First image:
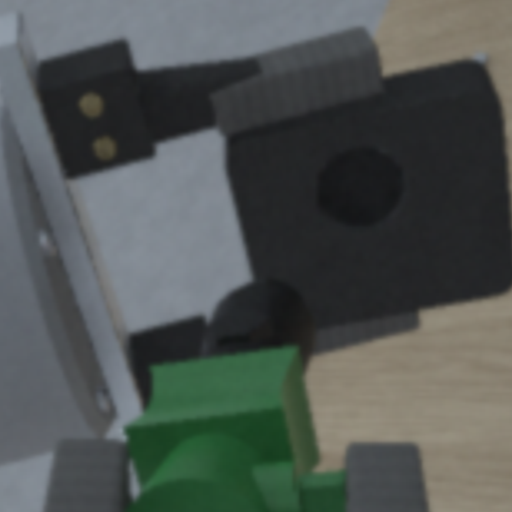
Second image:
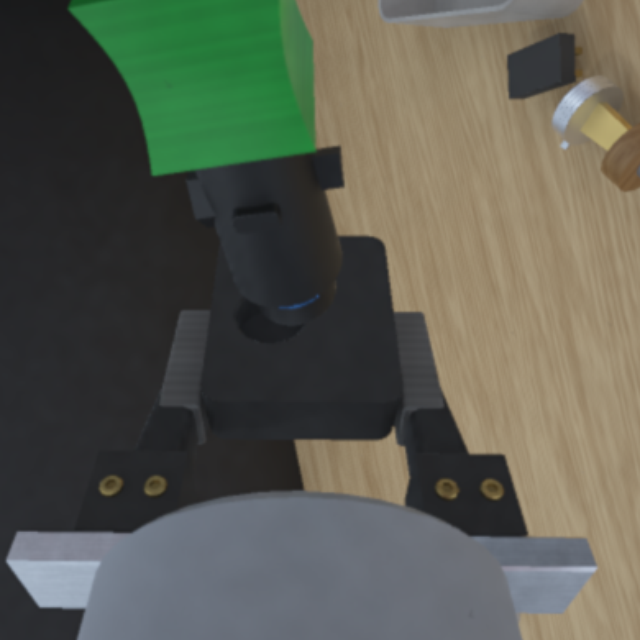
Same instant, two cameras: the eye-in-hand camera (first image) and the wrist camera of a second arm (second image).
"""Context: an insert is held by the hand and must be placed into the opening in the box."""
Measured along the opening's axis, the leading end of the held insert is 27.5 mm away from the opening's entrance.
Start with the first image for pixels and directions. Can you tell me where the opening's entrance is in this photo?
(360, 189)

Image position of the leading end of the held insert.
(268, 314)

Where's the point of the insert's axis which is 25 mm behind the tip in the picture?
(249, 376)

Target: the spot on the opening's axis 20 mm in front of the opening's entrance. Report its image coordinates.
(369, 241)

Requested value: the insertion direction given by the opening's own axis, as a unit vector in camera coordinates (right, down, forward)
[0.02, -0.62, 0.78]

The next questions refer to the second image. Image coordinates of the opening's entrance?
(270, 313)

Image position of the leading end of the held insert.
(296, 293)

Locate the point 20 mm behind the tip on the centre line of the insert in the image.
(270, 210)

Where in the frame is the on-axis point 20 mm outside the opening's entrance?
(267, 249)

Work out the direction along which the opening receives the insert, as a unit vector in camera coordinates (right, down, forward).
[0.00, 0.63, 0.77]

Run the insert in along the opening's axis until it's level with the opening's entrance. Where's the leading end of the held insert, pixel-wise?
(296, 382)

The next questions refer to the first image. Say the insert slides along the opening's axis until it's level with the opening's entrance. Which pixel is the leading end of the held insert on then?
(267, 238)

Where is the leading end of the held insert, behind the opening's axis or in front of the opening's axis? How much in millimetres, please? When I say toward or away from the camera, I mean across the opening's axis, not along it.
8.2 mm behind

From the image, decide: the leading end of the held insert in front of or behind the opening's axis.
Behind

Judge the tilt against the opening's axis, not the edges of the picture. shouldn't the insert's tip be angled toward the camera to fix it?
yes

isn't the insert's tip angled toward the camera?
no

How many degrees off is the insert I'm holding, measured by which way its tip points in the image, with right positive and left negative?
6°

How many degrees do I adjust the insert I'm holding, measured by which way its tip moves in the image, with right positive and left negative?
-6°

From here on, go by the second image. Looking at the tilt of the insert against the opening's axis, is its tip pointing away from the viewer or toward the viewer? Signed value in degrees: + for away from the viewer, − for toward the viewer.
5

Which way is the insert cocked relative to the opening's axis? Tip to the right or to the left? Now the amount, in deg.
11° right
